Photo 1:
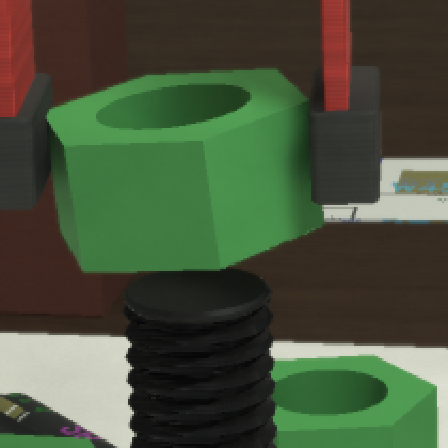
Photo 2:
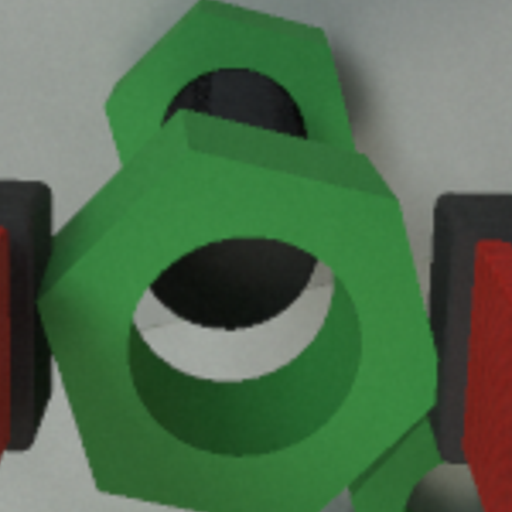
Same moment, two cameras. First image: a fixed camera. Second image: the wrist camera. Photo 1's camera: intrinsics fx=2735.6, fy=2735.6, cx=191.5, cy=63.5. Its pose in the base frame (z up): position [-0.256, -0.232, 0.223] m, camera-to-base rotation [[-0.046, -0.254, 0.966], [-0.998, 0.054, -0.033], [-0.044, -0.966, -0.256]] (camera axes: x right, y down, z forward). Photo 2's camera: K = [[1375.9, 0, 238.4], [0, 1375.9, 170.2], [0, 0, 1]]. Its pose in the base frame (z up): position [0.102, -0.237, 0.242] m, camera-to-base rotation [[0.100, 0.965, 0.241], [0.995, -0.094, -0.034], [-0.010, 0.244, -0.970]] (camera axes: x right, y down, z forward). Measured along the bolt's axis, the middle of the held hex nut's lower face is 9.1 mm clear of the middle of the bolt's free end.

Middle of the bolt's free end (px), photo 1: x=196, y=288
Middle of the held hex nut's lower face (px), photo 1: x=190, y=229
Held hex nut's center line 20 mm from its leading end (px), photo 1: x=173, y=108
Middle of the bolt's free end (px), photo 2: x=226, y=245
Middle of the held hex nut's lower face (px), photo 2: x=230, y=284
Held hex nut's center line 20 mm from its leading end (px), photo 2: x=245, y=347
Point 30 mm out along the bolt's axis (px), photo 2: x=221, y=331
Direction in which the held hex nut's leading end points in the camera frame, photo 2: [-0.08, -0.25, 0.97]
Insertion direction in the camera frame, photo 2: [0.01, -0.24, 0.97]
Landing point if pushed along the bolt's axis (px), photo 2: x=231, y=261
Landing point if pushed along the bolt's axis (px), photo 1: x=193, y=284
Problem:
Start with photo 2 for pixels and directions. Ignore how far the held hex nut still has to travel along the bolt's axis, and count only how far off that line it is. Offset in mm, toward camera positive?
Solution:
-2.0 mm
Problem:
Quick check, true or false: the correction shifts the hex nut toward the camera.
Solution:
True
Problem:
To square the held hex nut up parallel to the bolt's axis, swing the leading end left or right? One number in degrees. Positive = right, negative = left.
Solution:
5.3
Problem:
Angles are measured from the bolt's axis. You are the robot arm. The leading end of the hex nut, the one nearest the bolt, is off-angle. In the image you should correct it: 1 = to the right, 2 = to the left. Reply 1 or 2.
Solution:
1
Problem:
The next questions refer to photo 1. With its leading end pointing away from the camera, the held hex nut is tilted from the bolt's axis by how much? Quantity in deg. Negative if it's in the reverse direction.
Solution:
-0.6
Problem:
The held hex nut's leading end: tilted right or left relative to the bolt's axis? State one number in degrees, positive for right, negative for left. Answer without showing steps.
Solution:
5.2
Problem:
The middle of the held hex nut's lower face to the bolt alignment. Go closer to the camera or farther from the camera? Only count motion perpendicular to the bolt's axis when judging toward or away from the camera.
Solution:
Closer
